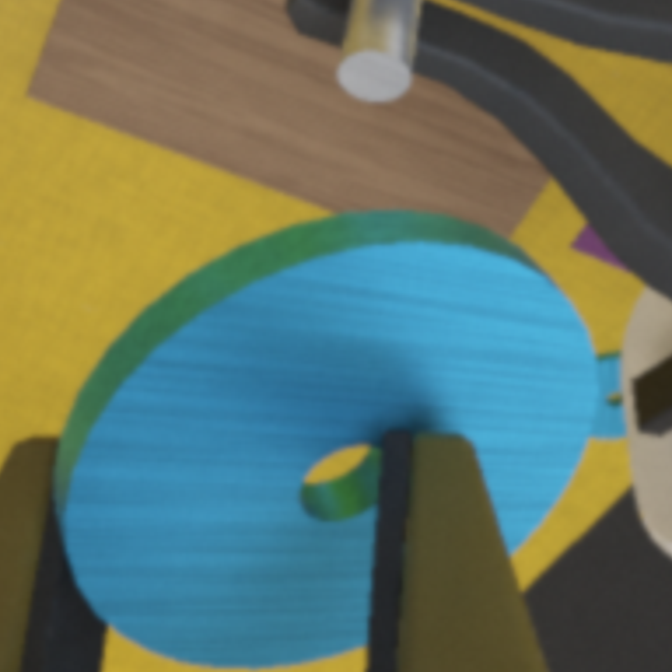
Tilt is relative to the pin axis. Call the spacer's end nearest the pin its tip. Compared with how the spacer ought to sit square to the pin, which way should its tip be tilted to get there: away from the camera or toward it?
Toward it
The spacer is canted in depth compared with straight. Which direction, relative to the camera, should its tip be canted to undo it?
Toward the camera
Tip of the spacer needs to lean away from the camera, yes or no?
No
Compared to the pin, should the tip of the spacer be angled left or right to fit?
Right.
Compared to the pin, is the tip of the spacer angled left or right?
Left.
